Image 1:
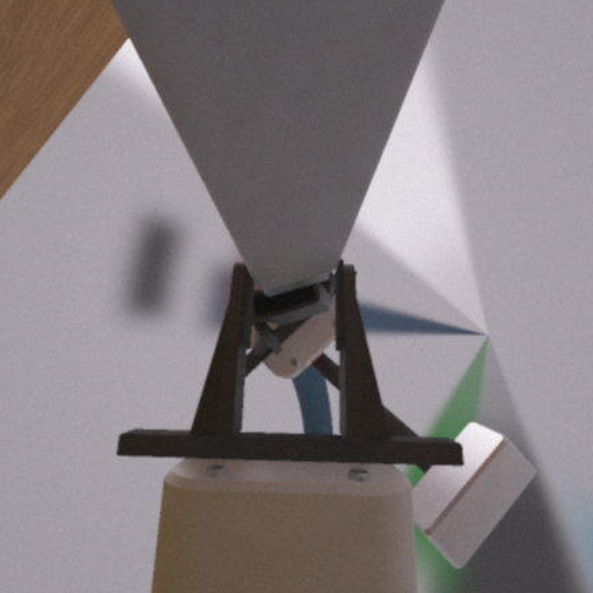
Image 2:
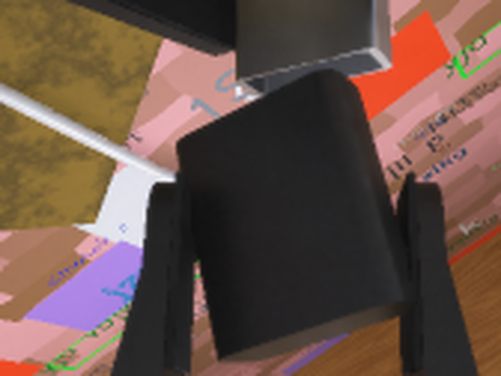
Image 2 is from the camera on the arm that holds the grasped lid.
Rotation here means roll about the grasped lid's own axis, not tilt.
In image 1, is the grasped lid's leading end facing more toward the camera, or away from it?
toward
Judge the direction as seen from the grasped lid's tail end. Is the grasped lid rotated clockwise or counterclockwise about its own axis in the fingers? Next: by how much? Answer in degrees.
28° counterclockwise
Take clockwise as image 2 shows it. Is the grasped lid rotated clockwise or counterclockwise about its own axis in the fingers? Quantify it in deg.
28° counterclockwise
